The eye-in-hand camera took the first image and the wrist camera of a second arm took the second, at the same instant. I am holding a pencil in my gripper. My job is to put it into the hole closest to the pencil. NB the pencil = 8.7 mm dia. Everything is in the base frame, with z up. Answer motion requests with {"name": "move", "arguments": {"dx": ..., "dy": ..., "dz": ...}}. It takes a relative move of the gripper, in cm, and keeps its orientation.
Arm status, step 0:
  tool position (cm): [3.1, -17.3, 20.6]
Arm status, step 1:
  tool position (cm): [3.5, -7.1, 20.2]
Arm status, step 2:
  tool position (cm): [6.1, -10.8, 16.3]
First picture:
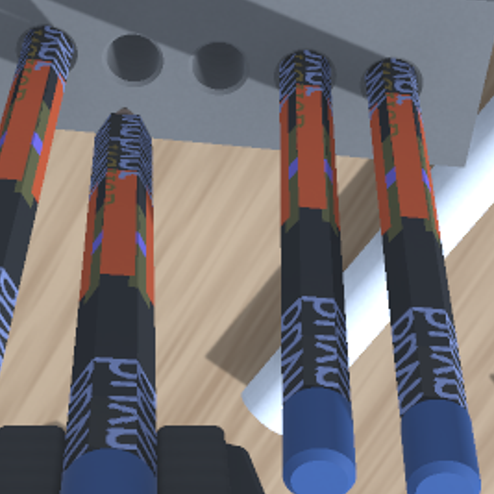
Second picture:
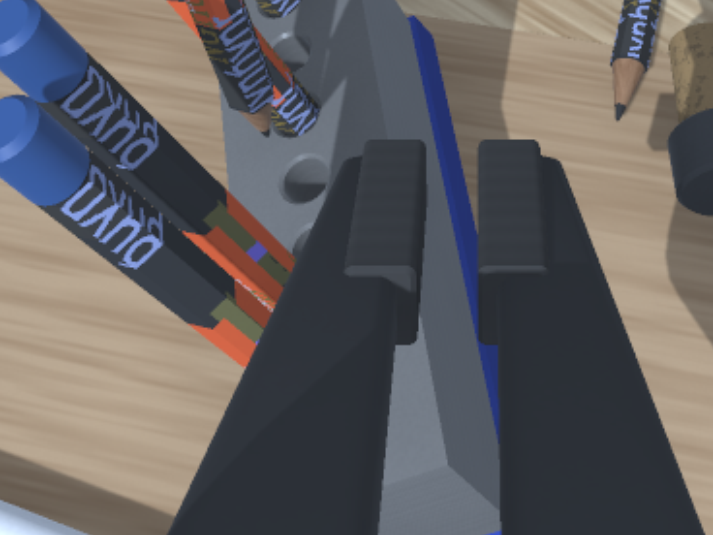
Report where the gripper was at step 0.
[3.1, -17.3, 20.6]
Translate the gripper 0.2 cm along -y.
{"name": "move", "arguments": {"dx": 0.0, "dy": -0.2, "dz": 0.0}}
